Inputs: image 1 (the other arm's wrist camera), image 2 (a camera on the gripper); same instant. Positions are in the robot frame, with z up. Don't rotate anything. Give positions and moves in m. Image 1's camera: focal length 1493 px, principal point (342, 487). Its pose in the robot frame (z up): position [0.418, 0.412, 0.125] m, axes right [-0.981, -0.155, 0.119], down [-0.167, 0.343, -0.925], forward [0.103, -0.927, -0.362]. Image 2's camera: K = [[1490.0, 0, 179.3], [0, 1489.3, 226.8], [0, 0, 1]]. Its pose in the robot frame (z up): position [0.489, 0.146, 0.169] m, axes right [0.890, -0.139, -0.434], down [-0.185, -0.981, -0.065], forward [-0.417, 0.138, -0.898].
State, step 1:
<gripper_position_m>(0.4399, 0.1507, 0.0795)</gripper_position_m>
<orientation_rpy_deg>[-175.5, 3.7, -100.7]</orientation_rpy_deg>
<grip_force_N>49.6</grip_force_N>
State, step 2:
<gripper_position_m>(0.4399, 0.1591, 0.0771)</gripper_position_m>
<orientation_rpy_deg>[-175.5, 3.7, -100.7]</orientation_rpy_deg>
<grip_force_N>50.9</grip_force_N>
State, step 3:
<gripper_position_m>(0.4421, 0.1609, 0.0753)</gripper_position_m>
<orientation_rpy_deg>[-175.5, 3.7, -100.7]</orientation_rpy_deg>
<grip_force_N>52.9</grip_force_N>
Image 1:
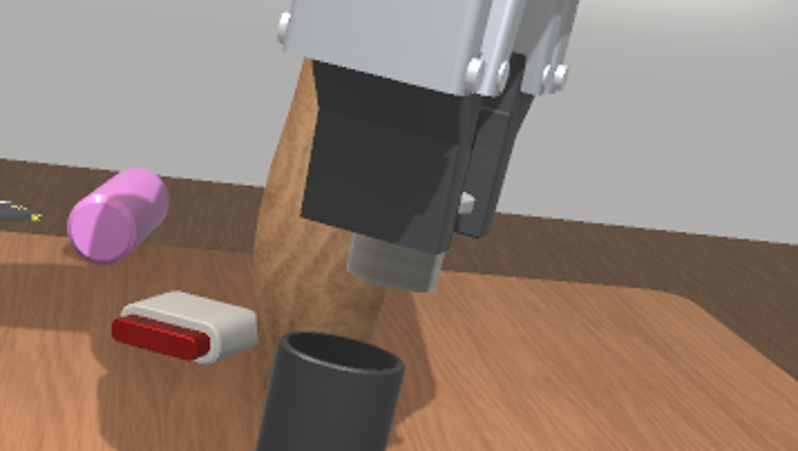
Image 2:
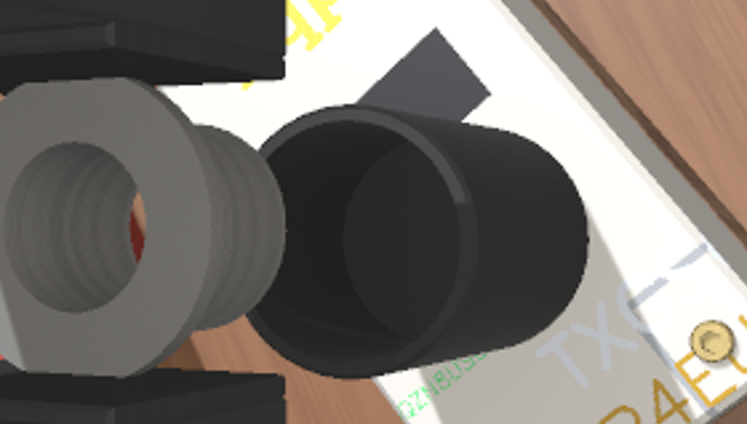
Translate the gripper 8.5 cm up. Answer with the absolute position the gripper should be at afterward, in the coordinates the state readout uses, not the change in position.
(0.4421, 0.1609, 0.1603)
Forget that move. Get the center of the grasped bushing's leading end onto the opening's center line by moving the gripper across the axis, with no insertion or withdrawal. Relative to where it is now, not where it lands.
(0.0055, -0.0023, 0.0004)
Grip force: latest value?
52.9 N
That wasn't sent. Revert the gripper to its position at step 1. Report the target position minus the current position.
(-0.0022, -0.0102, 0.0042)
